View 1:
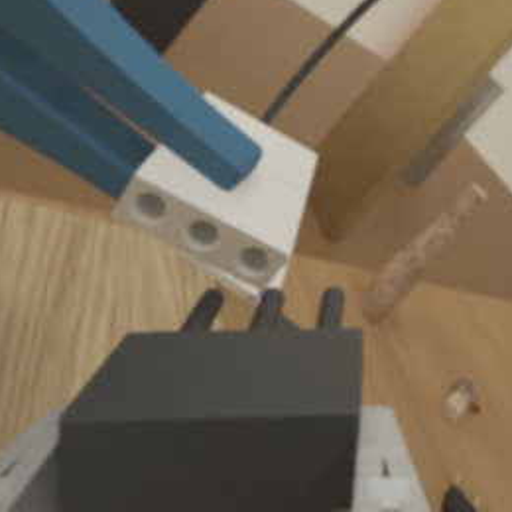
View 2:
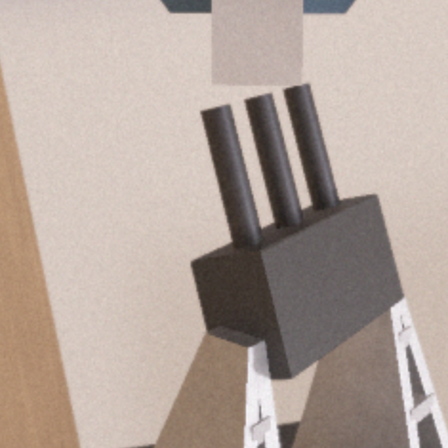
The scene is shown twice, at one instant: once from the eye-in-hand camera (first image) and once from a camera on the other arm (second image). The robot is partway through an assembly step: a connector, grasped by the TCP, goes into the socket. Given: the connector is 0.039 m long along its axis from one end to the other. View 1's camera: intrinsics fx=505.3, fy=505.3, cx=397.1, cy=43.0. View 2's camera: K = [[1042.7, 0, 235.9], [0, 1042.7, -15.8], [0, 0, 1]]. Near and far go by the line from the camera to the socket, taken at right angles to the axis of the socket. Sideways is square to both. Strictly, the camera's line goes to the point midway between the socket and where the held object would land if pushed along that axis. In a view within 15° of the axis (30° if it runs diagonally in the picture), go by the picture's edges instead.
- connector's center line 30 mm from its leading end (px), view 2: (304,280)
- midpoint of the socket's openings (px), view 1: (201,235)
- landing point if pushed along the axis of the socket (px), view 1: (279,275)
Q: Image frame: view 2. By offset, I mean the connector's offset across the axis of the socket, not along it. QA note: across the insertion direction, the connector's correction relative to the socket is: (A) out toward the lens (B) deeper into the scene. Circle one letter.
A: A
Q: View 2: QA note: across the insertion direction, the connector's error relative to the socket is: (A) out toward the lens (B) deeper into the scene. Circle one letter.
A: B
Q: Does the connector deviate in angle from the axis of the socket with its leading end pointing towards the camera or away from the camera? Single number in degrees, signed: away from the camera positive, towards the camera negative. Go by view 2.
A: 7
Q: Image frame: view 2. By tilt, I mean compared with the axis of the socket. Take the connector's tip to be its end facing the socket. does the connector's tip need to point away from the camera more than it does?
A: no
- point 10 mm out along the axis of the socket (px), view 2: (256,139)
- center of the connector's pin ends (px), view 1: (273,298)
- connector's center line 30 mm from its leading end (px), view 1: (231,411)
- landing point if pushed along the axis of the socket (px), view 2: (258,56)
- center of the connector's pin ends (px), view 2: (257,95)
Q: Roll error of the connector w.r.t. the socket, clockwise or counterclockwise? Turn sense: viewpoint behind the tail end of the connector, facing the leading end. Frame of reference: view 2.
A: counterclockwise
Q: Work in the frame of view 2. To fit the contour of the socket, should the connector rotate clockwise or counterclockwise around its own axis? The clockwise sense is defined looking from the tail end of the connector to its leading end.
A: clockwise
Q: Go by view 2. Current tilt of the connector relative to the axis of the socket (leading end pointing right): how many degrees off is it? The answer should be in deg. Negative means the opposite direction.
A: -14
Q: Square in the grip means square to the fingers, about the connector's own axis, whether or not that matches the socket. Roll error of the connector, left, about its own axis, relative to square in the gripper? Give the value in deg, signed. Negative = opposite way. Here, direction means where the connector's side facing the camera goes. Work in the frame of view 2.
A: -1
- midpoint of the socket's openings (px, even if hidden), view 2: (257,69)
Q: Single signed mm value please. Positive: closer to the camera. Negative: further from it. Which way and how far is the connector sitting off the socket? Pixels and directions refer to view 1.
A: -3.3
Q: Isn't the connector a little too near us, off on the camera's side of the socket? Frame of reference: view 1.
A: No
